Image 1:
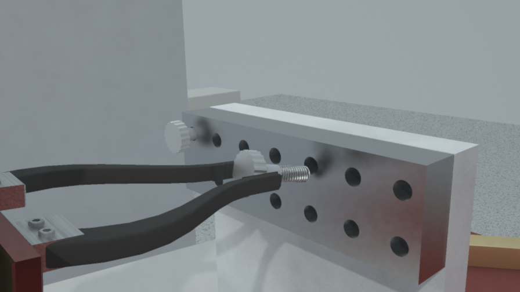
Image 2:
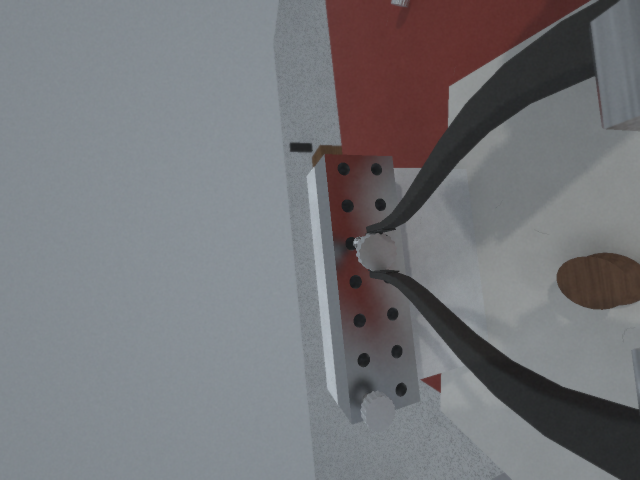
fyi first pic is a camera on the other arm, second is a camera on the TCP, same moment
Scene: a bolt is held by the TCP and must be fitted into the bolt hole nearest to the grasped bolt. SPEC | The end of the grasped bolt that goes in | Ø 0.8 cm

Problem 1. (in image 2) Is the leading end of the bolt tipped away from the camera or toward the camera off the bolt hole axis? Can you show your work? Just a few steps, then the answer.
Leading end at (359, 242)
30 mm back along its center line: (375, 251)
If it were straight, that would be at (386, 238)
The difference has a component of 11.5 px toward the camera
At about 1.74 px/mm, that's 11.5 / 1.74 = 6.6 mm
Its tail end leans asin(6.6 / 30) = 13° that way, so its leading end points away from the camera
Answer: away

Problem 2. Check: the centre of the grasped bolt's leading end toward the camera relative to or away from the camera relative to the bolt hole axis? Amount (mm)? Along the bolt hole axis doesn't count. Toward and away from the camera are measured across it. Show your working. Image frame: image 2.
Image 2: leading end at (359, 242), bolt hole at (351, 243)
Image 1: leading end at (305, 174), bolt hole at (310, 165)
Let g be the gap along the axis, d the offset away from image 2's camera, and s the offset downward in image 2
s ≈ 0.2 mm
In image 2 it looks 4.7 mm out along the axis: 0.43 g + 0.9 d = 4.7
In image 1 it looks 3.7 mm out along the axis: 0.7 g + 0.25 d + 0.66 s = 3.7
Solving: g = 3.9 mm, d = 3.4 mm
Answer: away, 3.4 mm

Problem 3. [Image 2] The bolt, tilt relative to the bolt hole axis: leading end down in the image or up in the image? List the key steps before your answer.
Leading end at (359, 242)
30 mm back along its center line: (375, 251)
If it were straight, that would be at (386, 238)
The difference has a component of 11.1 px down in the image
At about 1.99 px/mm, that's 11.1 / 1.99 = 5.6 mm
Its tail end leans asin(5.6 / 30) = 11° that way, so its leading end points up in the image
Answer: up
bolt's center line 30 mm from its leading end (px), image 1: (249, 172)
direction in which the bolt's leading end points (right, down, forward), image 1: [0.85, 0.06, 0.53]
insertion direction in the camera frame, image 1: [0.74, -0.18, 0.64]
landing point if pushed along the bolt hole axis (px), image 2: (356, 243)
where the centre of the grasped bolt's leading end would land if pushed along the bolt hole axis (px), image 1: (310, 172)

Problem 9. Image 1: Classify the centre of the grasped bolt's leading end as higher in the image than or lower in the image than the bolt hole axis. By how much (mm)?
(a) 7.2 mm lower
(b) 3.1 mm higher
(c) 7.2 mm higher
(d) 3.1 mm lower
d

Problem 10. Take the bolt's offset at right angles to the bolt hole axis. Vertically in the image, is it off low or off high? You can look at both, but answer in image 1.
Low
